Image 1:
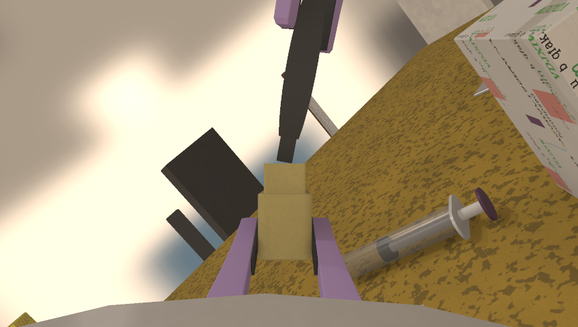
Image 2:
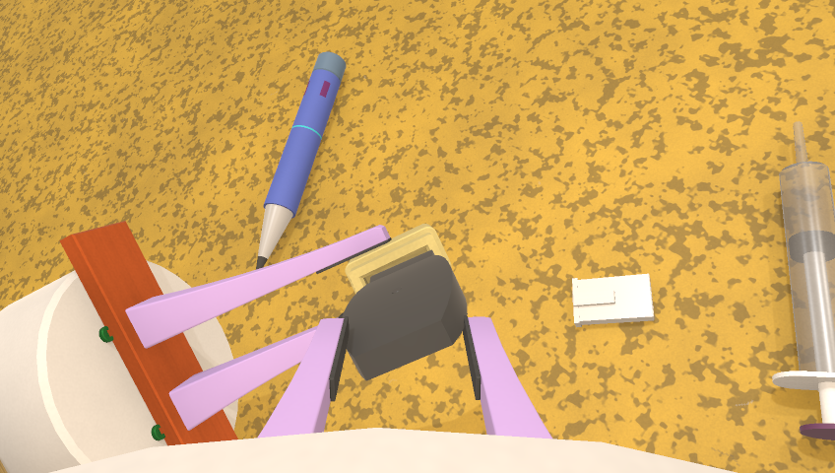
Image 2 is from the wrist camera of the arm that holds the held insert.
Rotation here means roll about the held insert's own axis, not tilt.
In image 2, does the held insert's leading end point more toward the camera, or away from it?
Away
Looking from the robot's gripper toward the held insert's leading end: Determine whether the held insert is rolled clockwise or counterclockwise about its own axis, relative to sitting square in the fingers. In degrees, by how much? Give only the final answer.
Counterclockwise, 24.4°
